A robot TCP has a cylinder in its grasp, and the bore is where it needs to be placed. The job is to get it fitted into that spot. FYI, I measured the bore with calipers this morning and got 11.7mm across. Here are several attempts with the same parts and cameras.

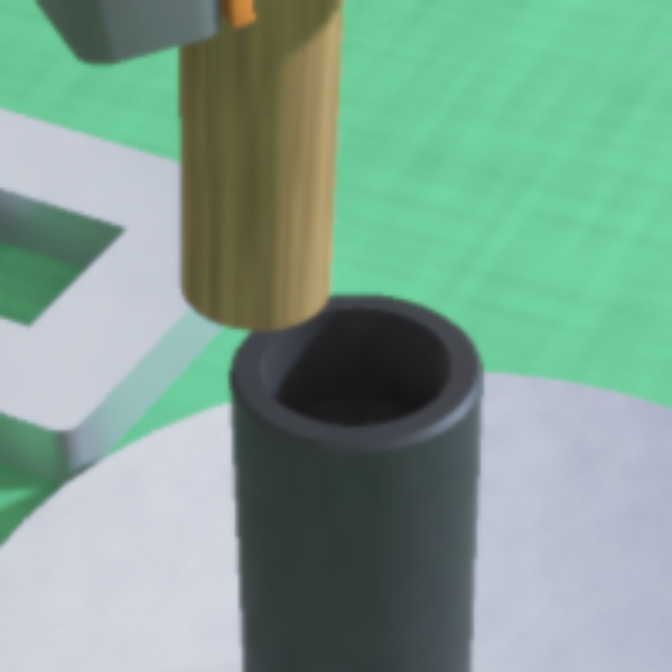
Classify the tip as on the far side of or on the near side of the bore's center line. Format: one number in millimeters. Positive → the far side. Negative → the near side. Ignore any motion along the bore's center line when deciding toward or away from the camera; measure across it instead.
-2
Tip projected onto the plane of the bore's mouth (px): (259, 389)

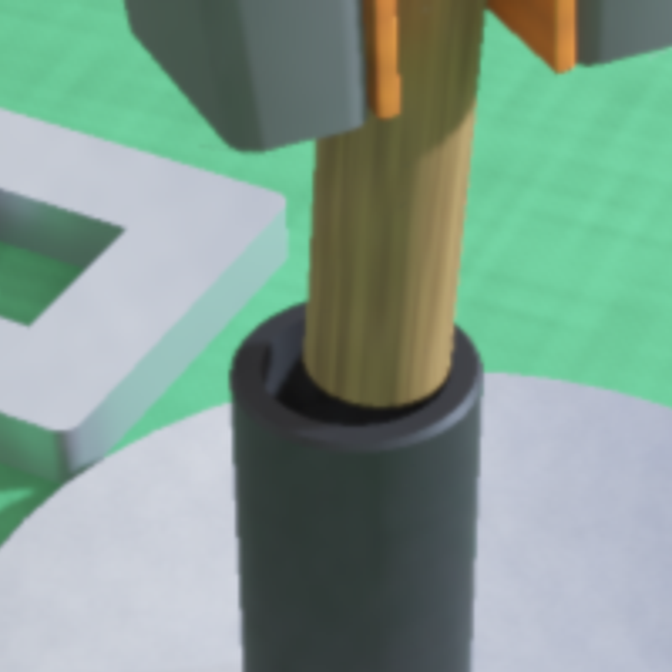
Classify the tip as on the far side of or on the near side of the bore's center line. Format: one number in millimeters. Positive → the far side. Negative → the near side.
-1
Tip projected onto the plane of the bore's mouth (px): (376, 374)

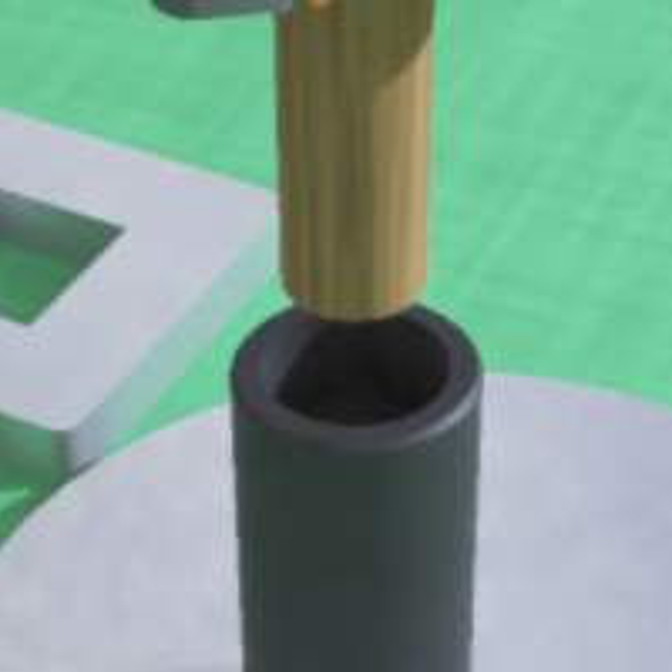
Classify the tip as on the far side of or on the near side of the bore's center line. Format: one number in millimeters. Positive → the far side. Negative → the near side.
0
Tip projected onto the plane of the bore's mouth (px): (354, 363)

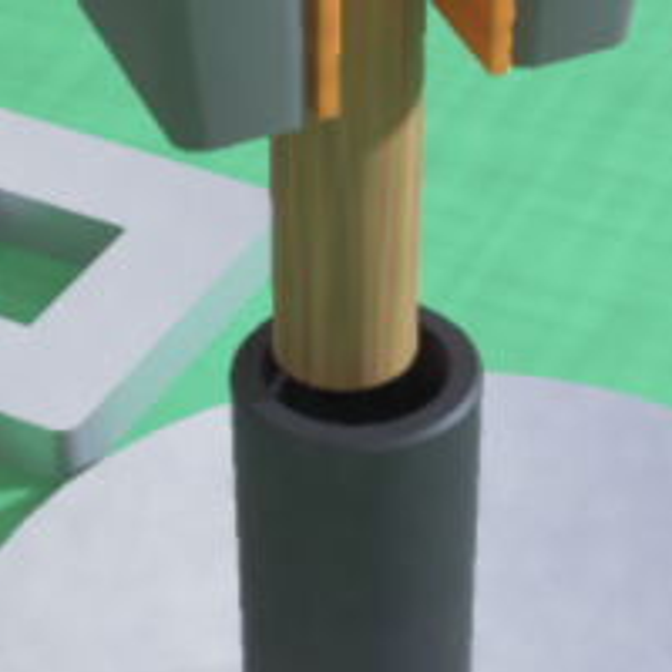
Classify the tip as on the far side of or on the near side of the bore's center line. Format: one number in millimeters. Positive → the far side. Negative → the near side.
+2
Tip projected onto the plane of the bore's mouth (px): (344, 346)

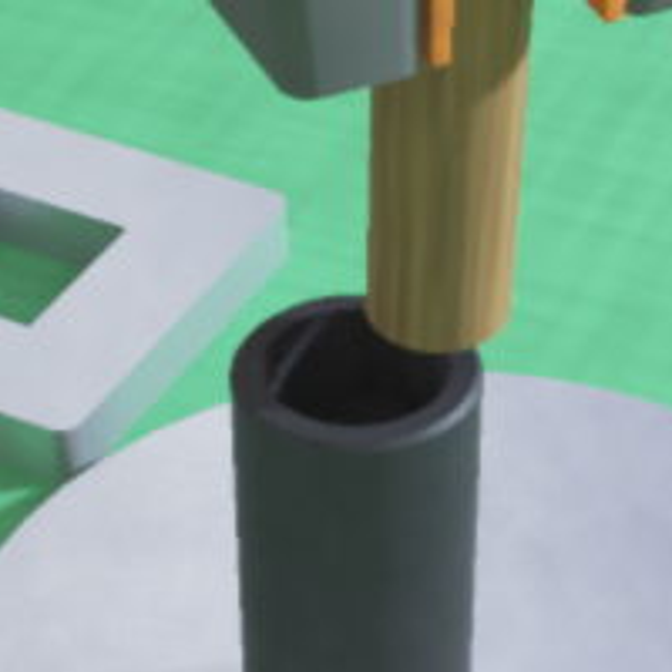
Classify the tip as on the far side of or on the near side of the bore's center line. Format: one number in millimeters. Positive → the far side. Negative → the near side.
+2
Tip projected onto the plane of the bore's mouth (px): (437, 345)

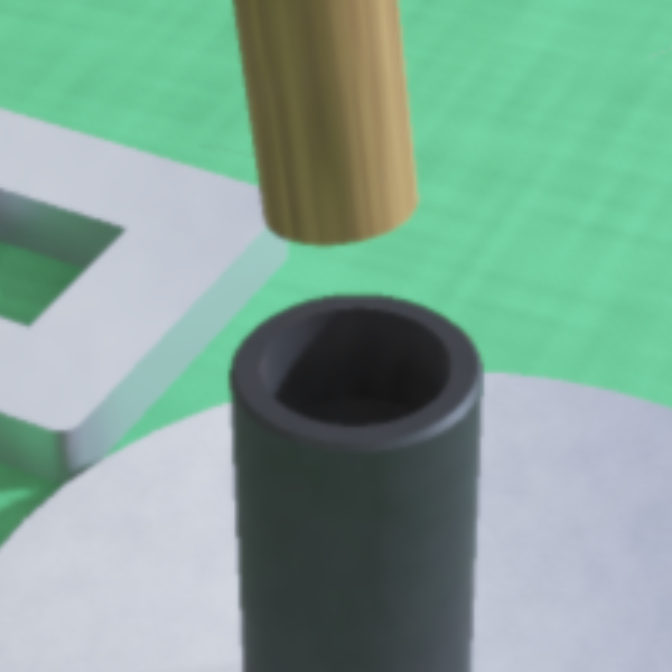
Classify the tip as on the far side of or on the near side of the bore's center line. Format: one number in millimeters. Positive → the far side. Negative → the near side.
-3
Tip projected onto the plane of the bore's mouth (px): (341, 396)

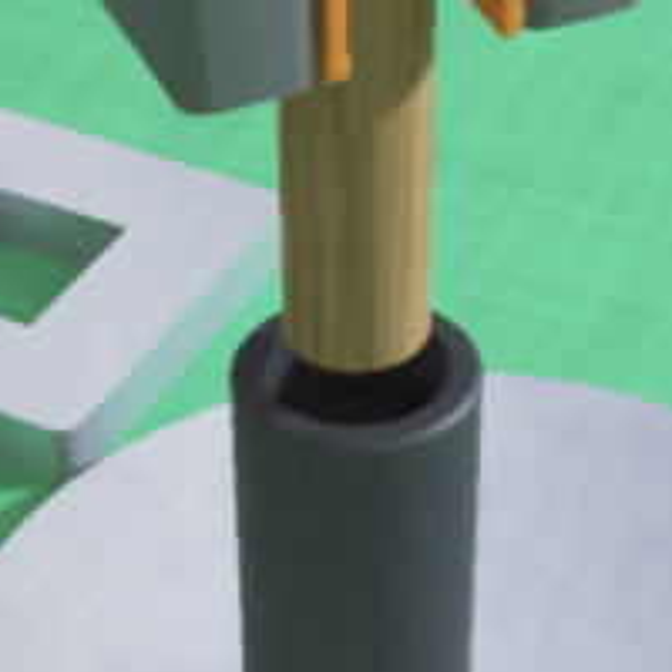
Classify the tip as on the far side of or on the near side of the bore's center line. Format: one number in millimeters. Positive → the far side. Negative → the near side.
0
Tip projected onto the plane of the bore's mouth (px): (356, 366)

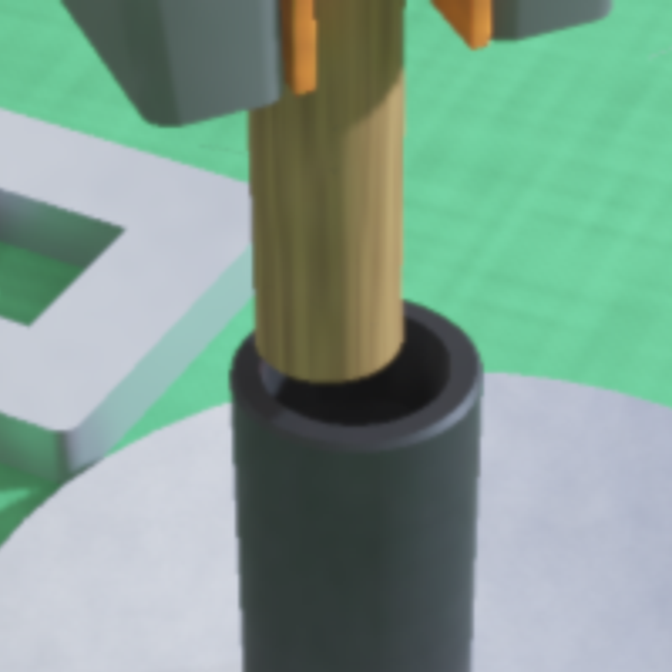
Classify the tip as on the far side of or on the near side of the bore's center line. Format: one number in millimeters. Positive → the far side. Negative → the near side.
-1
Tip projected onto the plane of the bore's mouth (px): (328, 374)
